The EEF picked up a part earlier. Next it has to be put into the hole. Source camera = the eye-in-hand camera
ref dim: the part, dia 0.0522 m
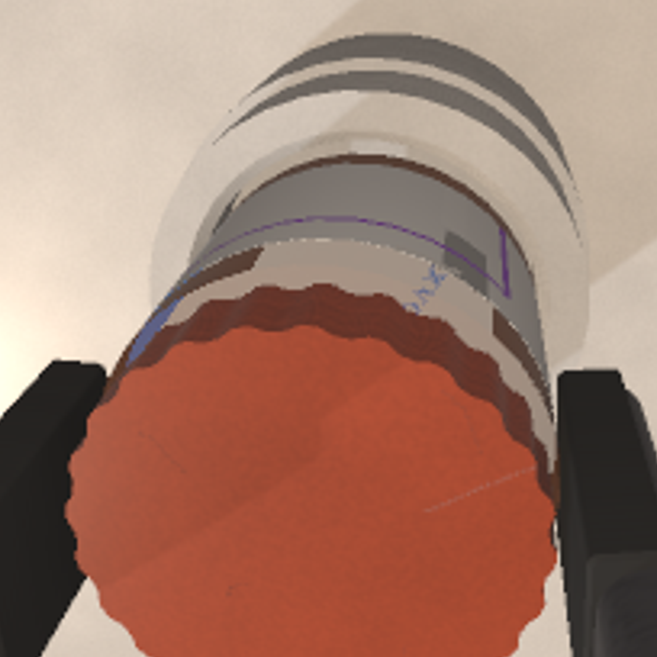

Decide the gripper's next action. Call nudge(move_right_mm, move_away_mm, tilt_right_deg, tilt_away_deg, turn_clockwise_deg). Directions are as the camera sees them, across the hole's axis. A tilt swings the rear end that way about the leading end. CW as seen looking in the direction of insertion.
nudge(-0.5, 0.3, 0, 0, 0)

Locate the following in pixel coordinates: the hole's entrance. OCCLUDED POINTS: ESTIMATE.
(365, 306)

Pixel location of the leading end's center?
(367, 311)

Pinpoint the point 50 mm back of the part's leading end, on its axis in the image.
(327, 463)

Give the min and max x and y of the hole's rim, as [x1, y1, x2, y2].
[199, 143, 537, 453]

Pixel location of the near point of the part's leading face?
(405, 168)

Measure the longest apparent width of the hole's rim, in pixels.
340 px

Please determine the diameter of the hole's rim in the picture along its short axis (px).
307 px

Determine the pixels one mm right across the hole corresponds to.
6.4

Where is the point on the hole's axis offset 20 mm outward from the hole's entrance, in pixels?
(352, 356)

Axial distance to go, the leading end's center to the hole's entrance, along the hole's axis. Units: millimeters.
2.5 mm

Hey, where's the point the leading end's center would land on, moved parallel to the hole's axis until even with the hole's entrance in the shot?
(369, 305)
